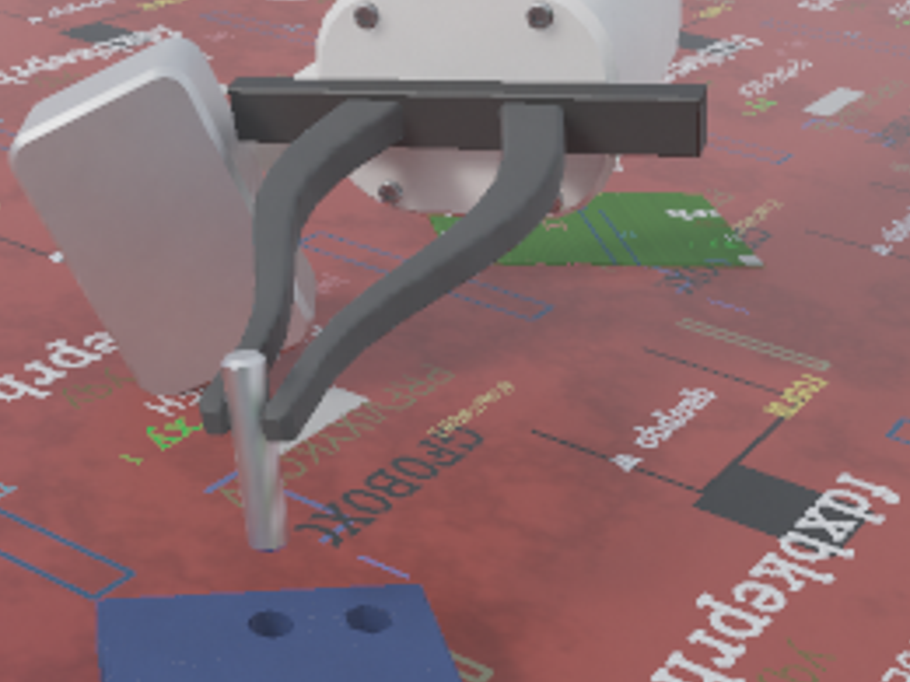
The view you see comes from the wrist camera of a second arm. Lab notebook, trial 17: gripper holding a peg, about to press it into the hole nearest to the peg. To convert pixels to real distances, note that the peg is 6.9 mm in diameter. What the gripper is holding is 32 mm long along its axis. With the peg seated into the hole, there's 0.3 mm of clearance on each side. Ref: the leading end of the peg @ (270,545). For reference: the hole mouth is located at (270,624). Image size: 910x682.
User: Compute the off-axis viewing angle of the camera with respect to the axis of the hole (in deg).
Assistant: 55.0°

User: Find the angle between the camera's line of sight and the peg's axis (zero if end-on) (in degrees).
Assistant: 66.7°

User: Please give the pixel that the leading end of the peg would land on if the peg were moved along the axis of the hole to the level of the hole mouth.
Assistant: (266,609)

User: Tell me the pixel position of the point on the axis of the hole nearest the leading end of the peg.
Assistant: (274,559)

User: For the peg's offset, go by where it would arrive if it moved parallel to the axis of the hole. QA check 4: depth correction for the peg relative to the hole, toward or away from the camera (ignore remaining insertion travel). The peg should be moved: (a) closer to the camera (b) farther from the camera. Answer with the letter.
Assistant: a

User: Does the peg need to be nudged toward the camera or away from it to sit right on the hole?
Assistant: Toward it

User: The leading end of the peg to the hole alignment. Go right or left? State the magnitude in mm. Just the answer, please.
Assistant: right, 1 mm

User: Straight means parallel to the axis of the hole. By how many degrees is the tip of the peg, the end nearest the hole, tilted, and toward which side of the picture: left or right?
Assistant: 10.6° to the right

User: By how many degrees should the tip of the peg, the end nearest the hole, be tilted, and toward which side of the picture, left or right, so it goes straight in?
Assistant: 10.6° to the left

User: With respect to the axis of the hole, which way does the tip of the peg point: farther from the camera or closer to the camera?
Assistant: closer

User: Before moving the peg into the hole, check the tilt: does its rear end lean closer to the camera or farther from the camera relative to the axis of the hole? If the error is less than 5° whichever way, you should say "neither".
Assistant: farther
